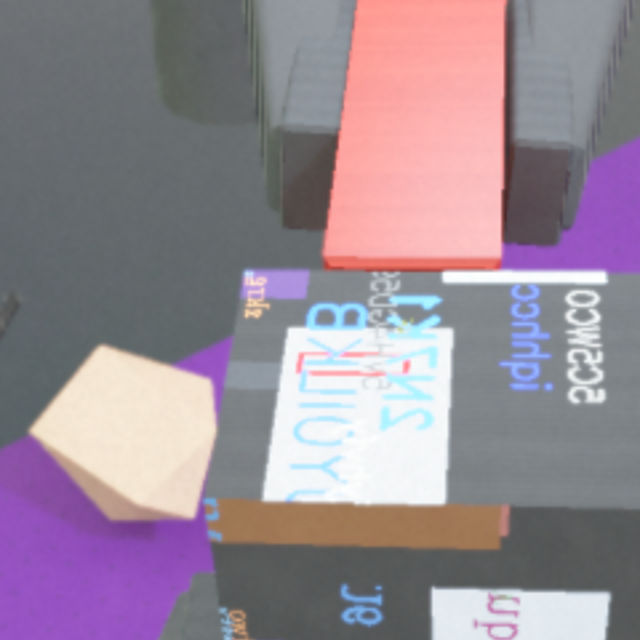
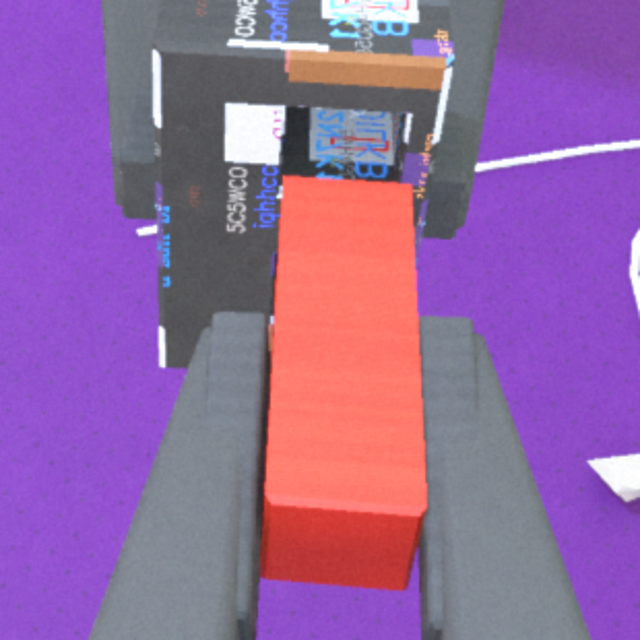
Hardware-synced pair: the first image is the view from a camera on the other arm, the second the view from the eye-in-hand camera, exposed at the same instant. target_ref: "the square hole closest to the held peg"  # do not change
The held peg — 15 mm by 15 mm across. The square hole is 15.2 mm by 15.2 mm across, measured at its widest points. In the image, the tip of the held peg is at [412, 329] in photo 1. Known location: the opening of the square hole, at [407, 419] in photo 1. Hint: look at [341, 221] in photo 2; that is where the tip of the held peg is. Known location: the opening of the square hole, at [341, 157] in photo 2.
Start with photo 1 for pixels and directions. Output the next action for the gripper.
It's lined up and straight, so guide it straight in.

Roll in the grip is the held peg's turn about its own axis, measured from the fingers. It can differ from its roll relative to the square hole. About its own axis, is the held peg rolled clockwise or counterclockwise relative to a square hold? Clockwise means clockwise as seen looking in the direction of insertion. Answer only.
clockwise

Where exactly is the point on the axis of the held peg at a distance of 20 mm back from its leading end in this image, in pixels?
[422, 193]

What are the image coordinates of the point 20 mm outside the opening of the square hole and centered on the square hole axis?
[417, 268]

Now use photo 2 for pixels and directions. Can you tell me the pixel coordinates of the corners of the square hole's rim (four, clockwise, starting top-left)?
[285, 108], [408, 115], [394, 203], [279, 196]

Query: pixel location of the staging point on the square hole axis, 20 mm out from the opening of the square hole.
[340, 271]

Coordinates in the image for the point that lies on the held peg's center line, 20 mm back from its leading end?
[340, 348]

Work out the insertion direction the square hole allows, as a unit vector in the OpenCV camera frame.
[0.09, -0.69, 0.72]

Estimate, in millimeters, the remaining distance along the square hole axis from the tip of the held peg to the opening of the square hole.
12 mm

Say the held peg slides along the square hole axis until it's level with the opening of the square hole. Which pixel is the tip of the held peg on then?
[342, 157]

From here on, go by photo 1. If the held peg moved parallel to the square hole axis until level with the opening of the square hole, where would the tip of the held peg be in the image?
[406, 420]
